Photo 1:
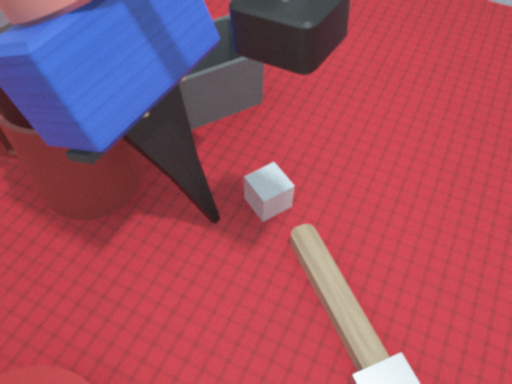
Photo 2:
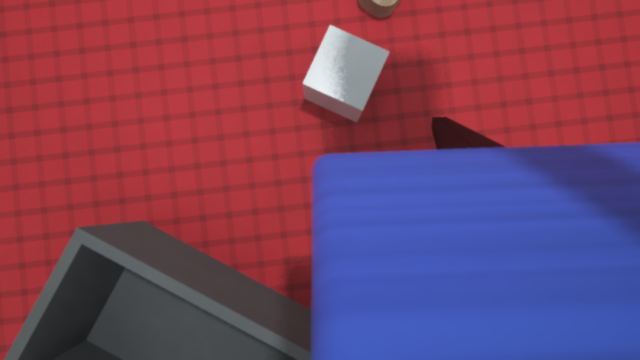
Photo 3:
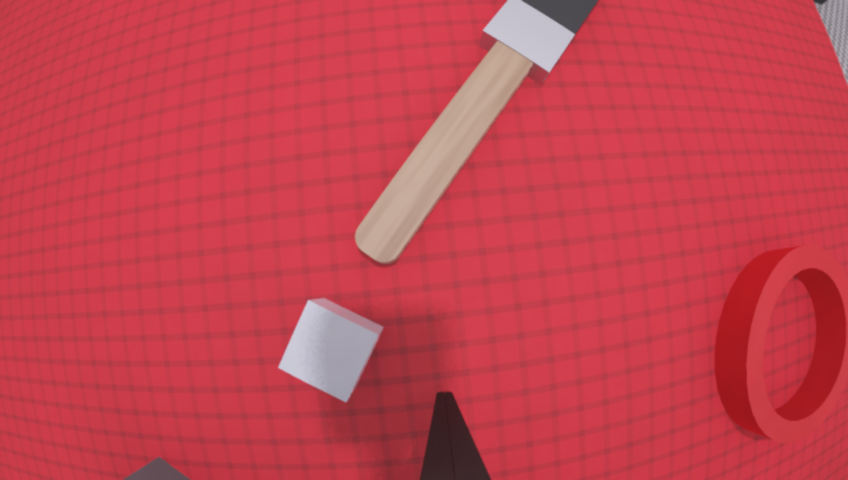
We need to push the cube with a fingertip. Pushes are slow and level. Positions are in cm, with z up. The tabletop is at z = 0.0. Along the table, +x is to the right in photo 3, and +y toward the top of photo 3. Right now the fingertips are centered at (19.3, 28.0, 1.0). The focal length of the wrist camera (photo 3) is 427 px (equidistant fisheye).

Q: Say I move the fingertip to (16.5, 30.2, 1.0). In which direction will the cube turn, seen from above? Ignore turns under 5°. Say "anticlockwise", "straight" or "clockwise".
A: anticlockwise

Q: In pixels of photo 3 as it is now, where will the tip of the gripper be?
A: (369, 338)

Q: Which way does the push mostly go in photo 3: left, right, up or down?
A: left

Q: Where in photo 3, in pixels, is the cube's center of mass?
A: (334, 346)
